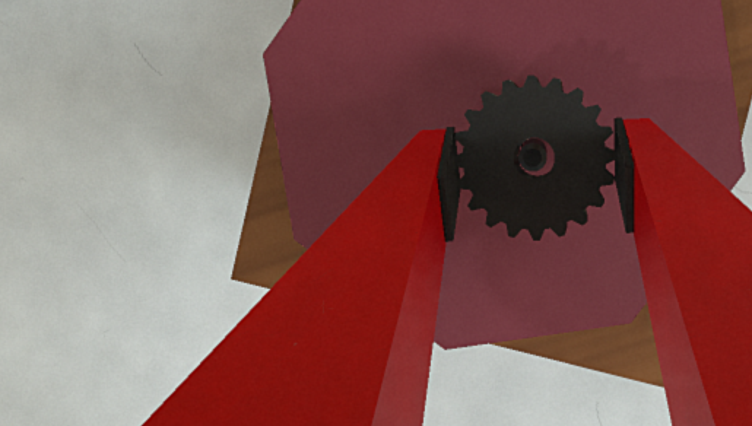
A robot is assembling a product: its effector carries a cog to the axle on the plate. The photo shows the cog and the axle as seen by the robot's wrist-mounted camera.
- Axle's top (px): (532, 157)
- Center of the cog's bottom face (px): (537, 156)
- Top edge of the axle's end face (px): (532, 148)
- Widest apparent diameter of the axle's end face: 19 px
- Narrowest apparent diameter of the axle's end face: 18 px
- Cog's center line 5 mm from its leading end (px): (535, 157)
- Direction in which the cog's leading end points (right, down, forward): [0.10, -0.02, 1.00]
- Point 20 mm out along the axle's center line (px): (531, 165)
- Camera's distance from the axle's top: 16.6 cm
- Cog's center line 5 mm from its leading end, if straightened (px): (537, 157)
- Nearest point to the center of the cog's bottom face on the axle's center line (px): (532, 158)
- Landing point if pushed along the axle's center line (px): (537, 155)
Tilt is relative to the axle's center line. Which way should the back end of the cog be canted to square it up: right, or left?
It should be canted right.
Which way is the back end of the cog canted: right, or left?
It's canted left.
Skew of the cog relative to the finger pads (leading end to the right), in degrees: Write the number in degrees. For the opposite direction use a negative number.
3
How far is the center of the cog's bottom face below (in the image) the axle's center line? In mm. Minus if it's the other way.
-0.6
